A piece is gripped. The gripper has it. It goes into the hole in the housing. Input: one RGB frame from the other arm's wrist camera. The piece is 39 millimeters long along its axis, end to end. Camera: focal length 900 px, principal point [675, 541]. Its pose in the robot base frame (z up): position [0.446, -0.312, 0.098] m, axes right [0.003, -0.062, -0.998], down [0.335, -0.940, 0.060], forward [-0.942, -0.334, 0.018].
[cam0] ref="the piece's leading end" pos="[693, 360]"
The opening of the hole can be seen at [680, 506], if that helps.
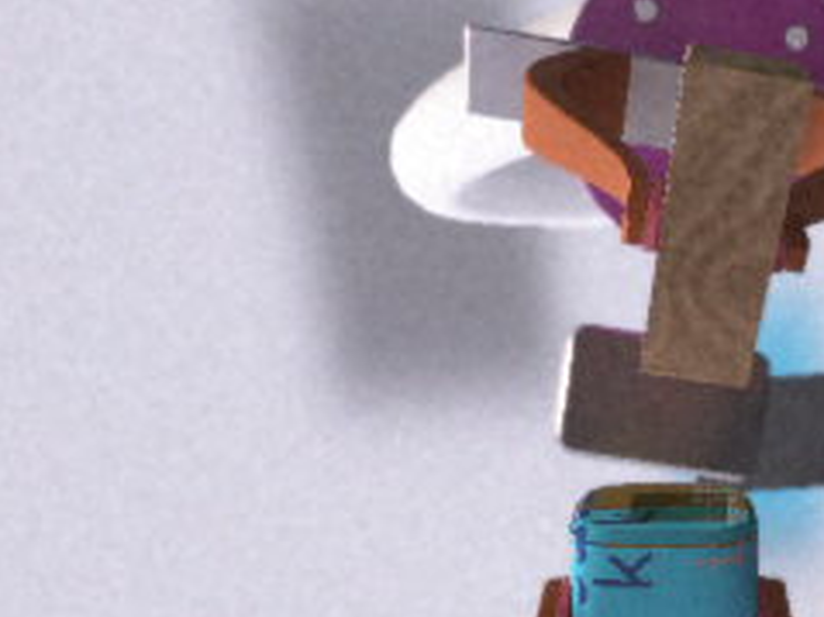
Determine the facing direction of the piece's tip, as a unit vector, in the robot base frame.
[-0.25, -0.94, 0.22]
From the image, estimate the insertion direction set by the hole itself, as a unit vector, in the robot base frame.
[0.00, -1.00, 0.06]
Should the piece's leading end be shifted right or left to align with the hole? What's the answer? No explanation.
left
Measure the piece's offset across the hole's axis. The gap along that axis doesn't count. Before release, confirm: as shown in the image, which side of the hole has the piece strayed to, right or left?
Right
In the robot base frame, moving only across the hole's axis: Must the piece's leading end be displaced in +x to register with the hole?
no
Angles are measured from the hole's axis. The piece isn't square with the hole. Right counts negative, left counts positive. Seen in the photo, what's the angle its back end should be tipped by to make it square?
9°
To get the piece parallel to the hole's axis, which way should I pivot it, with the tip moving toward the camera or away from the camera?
toward
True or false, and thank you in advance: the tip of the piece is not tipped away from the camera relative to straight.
False
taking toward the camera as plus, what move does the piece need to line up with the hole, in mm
-6 mm
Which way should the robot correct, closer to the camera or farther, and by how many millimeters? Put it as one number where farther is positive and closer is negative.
+6 mm
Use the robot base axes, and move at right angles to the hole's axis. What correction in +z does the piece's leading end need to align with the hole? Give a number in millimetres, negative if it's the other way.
+2
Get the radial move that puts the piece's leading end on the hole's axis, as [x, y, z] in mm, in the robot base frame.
[-5.9, 0.1, 1.8]
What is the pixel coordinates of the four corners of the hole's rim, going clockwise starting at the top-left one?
[632, 492], [727, 492], [733, 522], [628, 522]
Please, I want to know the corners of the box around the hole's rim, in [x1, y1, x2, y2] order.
[628, 492, 733, 522]
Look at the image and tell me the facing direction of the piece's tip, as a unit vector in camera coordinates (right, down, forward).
[-0.16, 0.82, 0.56]
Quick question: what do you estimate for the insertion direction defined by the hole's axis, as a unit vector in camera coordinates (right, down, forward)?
[0.00, 0.94, 0.33]
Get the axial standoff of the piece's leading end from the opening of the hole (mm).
24
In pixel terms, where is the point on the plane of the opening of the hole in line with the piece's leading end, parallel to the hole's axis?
[692, 517]
